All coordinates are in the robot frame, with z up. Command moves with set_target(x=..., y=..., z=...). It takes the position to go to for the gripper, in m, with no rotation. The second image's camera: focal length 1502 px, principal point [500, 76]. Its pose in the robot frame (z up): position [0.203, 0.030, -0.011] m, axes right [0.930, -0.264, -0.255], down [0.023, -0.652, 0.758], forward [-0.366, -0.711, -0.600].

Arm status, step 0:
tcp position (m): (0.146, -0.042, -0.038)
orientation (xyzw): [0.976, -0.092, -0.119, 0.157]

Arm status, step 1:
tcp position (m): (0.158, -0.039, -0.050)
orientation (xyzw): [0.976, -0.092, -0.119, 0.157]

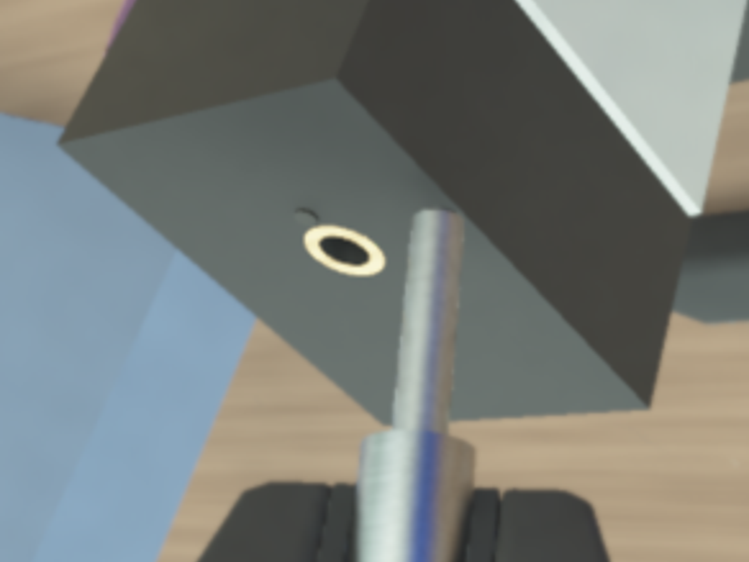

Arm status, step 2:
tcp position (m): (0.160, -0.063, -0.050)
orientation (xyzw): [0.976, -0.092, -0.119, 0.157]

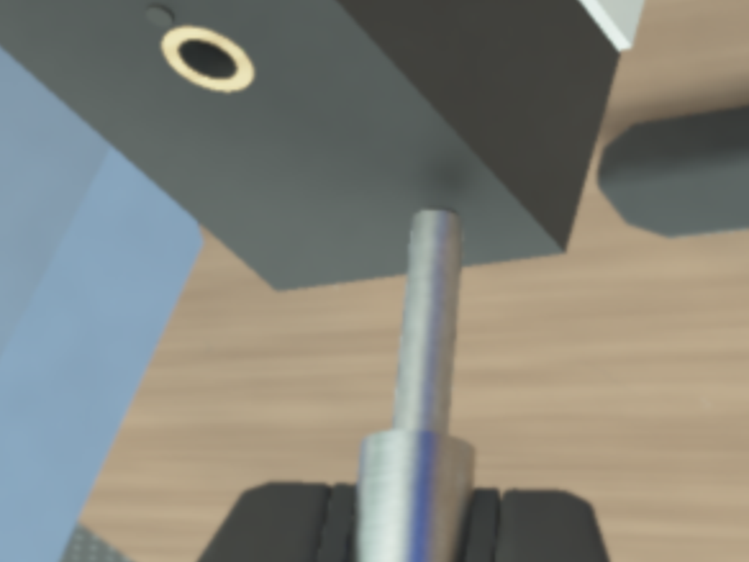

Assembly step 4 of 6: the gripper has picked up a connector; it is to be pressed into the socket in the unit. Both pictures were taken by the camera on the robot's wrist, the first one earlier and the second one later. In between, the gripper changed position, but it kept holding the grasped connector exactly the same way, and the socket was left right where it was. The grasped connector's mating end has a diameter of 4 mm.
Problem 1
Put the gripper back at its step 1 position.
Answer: set_target(x=0.158, y=-0.039, z=-0.050)
